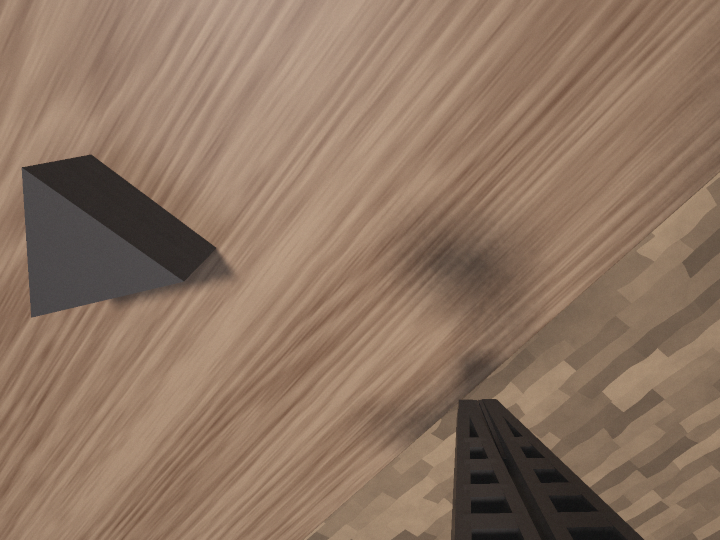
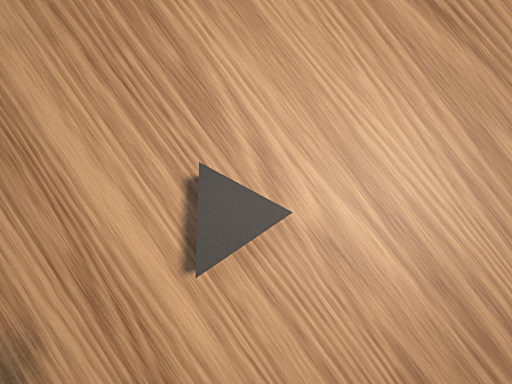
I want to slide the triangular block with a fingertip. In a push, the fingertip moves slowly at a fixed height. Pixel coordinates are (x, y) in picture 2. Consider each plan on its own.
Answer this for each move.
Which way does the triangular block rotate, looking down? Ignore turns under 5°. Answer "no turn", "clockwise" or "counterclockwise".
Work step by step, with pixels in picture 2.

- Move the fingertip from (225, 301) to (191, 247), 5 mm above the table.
Center of mass: (231, 217)
Looking along the push, its line passes 28 mm left of the center of mass.
Pushing on the left turns it clockwise.
Answer: clockwise

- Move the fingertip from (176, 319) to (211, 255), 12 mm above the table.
Center of mass: (231, 217)
The line of the push goes through the center of mass.
That leaves almost no lever to turn it.
Answer: no turn

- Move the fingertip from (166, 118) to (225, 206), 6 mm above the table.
Center of mass: (231, 217)
The line of the push goes through the center of mass.
The fingertip meets that side 34° from head-on, so it slides along it, and the force ends up left of the center of mass.
That turns it clockwise.
Answer: clockwise
